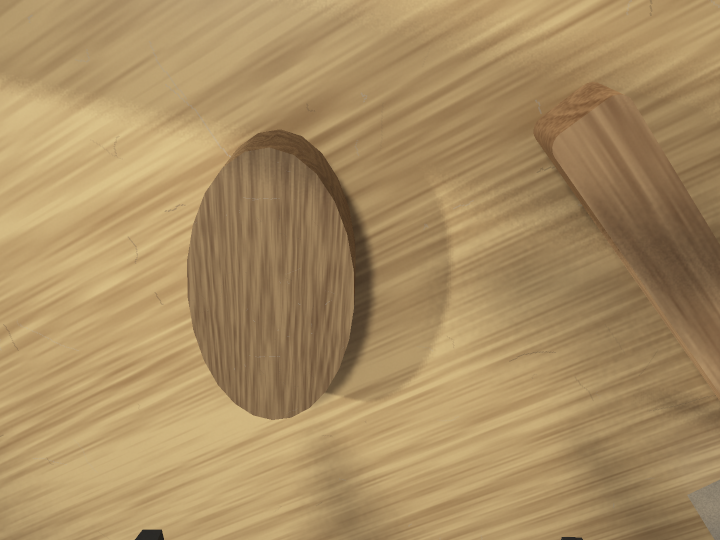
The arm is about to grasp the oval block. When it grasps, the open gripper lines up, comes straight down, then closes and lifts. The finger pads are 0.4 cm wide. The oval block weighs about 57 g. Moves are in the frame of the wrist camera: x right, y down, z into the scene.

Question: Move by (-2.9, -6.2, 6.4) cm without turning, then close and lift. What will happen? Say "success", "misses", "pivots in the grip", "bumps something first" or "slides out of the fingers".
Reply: success

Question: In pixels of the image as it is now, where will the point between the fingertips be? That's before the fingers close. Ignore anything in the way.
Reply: (273, 259)
